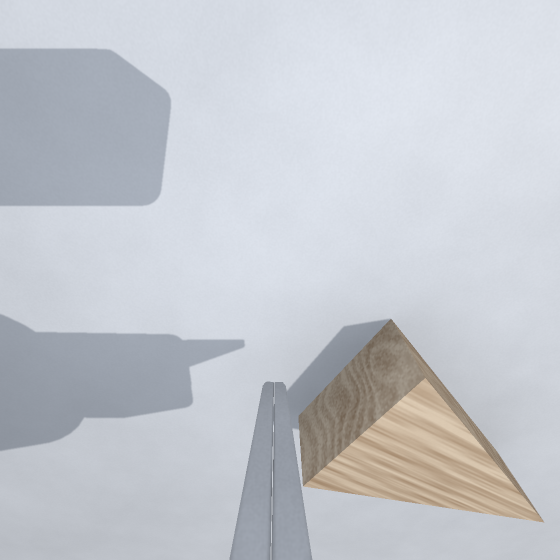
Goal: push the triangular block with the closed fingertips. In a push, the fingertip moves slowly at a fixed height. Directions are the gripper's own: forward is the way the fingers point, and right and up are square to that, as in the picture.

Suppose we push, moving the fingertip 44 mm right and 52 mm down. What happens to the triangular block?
It slides, and turns counterclockwise by about 35° (seen from above).

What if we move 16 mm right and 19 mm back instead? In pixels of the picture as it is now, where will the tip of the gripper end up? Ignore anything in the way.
(333, 440)
